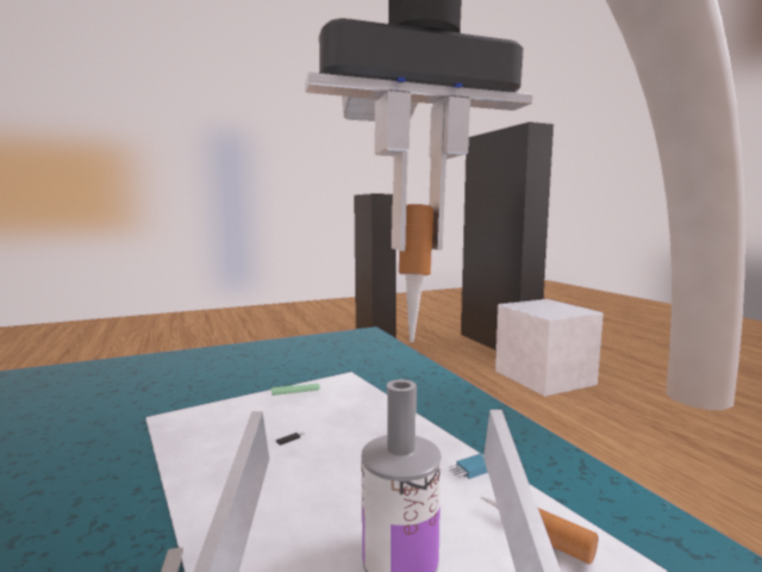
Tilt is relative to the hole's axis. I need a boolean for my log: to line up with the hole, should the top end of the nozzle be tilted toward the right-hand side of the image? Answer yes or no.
no

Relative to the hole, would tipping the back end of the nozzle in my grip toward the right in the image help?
No

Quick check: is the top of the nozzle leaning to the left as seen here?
No.

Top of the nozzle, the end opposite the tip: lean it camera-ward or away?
Camera-ward

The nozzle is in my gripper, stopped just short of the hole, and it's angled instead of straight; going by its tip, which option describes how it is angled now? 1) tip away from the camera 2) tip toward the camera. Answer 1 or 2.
2

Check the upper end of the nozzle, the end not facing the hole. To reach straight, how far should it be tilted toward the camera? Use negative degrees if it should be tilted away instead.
11°

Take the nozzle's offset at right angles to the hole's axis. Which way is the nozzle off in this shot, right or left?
It's off to the right.

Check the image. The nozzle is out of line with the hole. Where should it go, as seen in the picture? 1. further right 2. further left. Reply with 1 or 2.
2

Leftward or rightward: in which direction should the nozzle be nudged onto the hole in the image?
Leftward
